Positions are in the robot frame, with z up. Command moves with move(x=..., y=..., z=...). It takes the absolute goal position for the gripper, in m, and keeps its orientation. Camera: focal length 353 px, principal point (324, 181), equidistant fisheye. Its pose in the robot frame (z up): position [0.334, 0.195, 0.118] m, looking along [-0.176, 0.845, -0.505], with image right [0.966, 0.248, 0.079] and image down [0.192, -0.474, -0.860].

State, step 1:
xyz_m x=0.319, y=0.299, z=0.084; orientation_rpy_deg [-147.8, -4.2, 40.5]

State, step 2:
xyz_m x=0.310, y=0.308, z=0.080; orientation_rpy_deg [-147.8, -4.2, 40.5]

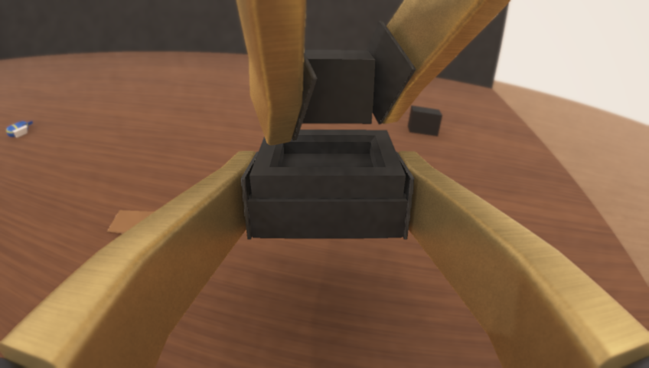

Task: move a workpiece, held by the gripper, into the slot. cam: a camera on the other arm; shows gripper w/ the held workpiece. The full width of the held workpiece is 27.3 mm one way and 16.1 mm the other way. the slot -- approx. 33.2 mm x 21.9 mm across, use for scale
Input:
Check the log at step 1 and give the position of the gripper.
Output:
x=0.319, y=0.299, z=0.084
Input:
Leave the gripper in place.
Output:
move(x=0.310, y=0.308, z=0.080)
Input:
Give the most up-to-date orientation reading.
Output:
[-147.8, -4.2, 40.5]
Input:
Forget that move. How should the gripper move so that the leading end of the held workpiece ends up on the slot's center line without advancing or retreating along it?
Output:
move(x=0.310, y=0.305, z=0.080)
